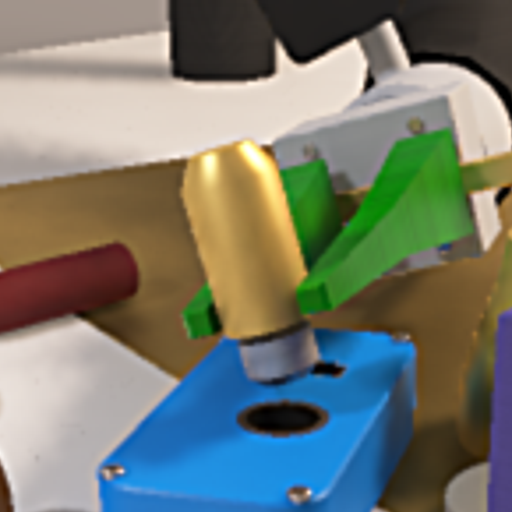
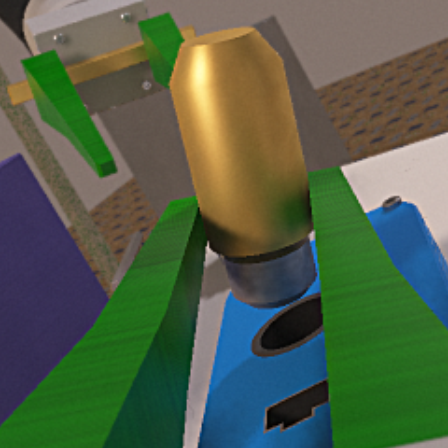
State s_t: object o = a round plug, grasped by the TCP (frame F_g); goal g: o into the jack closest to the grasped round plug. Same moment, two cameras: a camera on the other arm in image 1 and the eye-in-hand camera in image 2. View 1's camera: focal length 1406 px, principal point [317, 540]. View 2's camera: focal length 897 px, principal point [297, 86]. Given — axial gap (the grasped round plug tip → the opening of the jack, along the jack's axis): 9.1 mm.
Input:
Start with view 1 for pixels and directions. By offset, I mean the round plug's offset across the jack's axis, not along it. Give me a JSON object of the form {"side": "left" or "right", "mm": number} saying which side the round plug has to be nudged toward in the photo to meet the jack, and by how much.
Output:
{"side": "left", "mm": 1.1}

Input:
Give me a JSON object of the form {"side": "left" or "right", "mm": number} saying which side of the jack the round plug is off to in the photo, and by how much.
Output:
{"side": "right", "mm": 1.1}

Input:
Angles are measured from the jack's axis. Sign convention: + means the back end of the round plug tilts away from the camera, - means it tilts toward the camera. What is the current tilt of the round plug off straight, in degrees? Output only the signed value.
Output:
+7.2

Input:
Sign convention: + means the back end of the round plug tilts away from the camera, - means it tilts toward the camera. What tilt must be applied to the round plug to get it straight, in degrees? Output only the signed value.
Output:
-7.2

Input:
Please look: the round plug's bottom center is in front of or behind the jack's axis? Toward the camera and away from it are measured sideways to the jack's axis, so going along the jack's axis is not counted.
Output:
Behind

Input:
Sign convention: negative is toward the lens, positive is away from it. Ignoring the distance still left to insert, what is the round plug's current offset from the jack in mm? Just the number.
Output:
3.6
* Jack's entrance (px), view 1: [282, 418]
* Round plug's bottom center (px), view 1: [286, 377]
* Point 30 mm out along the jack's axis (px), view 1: [280, 298]
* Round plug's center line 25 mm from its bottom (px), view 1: [257, 277]
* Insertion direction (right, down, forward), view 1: [0.01, 0.88, 0.47]
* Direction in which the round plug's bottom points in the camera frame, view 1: [0.27, 0.90, 0.35]
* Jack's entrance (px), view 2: [297, 322]
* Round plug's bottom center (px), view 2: [277, 294]
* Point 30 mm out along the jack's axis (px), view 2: [229, 203]
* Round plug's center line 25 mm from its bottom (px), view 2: [251, 181]
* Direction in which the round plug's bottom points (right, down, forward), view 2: [0.20, 0.96, 0.21]
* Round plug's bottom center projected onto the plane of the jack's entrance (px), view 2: [297, 330]
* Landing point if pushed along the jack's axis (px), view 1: [287, 412]
